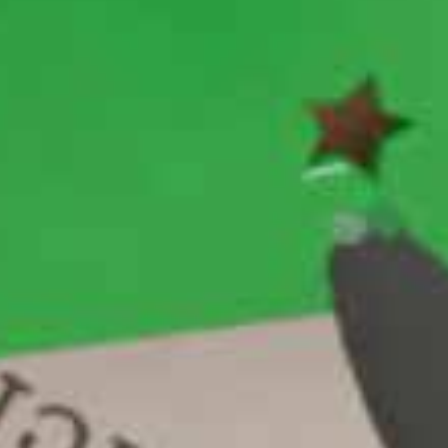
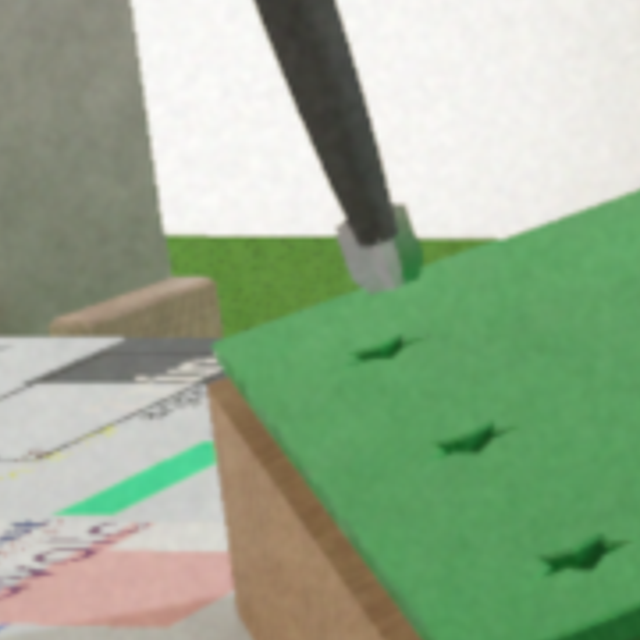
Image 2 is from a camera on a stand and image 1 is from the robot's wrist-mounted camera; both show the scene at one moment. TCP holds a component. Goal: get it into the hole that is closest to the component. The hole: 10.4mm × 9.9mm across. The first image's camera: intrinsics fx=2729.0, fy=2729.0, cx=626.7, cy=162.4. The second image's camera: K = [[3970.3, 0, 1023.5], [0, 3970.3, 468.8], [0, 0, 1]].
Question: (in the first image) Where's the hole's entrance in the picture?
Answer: (355, 133)

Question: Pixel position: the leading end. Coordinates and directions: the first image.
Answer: (361, 233)

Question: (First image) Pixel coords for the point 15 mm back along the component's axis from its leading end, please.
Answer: (404, 303)

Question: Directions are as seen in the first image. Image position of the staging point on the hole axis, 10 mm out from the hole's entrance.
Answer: (381, 171)

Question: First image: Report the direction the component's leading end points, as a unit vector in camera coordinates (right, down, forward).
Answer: [-0.31, -0.34, 0.89]

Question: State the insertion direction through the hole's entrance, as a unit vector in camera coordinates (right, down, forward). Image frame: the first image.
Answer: [-0.31, -0.34, 0.89]

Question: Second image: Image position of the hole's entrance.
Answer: (469, 441)

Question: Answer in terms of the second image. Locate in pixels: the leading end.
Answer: (394, 284)

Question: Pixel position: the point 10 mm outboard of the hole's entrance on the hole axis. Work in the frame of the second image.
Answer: (441, 359)

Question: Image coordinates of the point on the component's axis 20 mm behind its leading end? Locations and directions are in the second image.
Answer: (336, 117)

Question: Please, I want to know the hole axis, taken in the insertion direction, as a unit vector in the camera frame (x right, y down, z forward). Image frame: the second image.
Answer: [0.28, 0.91, 0.30]

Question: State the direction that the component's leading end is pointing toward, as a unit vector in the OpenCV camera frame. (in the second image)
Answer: [0.28, 0.91, 0.30]

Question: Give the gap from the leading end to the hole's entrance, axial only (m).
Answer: 0.019

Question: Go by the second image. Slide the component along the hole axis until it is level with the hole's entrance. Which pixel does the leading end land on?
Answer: (448, 439)

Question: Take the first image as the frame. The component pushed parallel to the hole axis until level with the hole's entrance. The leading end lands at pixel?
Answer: (313, 156)

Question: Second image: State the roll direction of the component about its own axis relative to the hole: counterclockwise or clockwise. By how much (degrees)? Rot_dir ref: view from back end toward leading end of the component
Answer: 7.5° clockwise

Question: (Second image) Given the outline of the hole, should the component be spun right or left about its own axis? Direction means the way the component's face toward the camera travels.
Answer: Right

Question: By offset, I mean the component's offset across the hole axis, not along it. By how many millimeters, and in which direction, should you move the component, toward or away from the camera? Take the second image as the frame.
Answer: 4 mm toward the camera

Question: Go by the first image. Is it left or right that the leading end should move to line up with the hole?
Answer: Right

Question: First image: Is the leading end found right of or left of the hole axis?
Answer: Left
